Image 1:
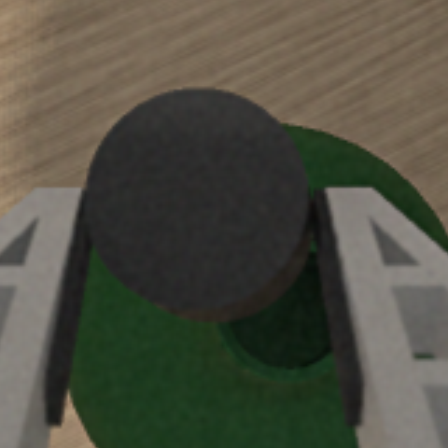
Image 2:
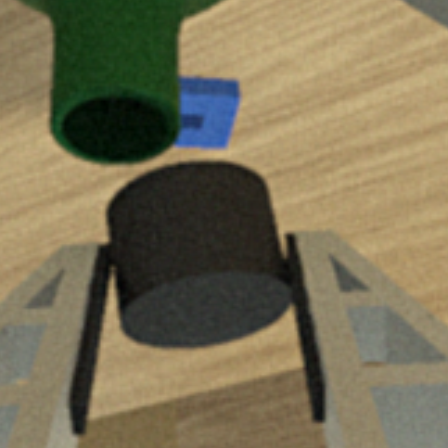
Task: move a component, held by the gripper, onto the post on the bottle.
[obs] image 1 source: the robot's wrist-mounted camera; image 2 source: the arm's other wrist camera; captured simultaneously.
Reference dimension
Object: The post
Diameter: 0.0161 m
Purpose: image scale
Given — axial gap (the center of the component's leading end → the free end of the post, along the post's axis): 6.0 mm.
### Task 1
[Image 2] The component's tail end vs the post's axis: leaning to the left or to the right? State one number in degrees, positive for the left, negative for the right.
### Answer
-7.1
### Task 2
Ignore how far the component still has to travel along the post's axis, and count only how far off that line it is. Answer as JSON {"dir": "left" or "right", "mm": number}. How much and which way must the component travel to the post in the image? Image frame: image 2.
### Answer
{"dir": "left", "mm": 9}
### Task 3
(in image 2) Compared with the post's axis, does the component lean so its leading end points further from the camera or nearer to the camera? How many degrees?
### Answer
Nearer, 1.6 degrees
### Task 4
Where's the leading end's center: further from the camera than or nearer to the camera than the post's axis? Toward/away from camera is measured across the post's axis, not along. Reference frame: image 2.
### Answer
Further
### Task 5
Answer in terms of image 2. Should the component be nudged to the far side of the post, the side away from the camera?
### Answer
No
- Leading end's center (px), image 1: (213, 222)
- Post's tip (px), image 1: (288, 307)
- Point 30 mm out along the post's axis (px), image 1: (312, 288)
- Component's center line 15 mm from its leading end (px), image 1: (194, 197)
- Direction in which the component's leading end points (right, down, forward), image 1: [0.12, 0.18, 0.98]
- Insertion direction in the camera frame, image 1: [0.00, 0.15, 0.99]
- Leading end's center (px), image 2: (187, 204)
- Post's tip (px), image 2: (115, 129)
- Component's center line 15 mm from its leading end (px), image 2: (206, 312)
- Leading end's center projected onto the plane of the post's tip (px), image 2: (186, 165)
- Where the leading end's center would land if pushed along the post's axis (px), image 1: (213, 229)
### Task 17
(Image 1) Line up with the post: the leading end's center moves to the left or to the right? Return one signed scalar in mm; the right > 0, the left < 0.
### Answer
8
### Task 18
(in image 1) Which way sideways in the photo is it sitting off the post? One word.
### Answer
left
